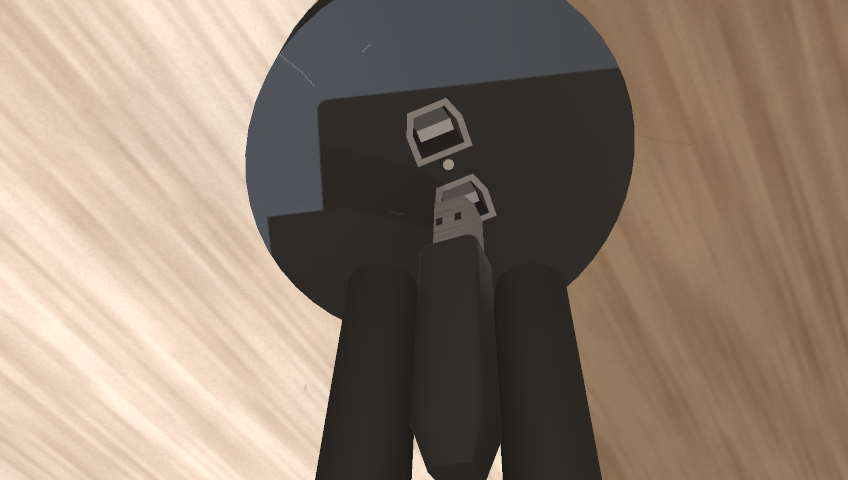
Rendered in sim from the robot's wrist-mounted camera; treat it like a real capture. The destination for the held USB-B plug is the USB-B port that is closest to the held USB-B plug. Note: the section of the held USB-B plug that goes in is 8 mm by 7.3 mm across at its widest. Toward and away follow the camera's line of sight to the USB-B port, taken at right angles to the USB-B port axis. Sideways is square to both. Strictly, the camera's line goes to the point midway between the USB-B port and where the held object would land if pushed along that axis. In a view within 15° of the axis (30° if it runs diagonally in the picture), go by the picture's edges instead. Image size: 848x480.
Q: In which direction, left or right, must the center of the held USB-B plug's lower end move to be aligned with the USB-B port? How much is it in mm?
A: Right, 2 mm
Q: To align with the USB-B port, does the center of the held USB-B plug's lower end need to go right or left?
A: Right
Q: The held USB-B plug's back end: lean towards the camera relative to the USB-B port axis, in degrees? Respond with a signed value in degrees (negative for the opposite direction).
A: -13
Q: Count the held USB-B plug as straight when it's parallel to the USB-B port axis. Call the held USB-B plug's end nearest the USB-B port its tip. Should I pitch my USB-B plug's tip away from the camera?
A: Yes.
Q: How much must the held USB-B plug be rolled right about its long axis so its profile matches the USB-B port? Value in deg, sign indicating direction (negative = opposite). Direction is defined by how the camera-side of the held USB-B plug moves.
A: 3
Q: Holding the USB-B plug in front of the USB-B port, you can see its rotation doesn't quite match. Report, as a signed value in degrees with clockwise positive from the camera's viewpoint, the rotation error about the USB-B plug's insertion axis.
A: -3 degrees
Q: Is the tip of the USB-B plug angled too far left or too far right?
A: Too far right
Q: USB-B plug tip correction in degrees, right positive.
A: -16
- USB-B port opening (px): (462, 203)
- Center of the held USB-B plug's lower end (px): (455, 212)
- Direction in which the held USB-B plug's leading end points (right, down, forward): [0.04, -0.69, 0.72]
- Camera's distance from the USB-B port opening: 11.3 cm
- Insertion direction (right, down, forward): [-0.13, -0.42, 0.90]
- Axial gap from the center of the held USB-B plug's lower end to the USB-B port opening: 2 mm
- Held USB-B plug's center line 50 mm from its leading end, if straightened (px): (538, 385)
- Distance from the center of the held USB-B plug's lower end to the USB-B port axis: 2 mm
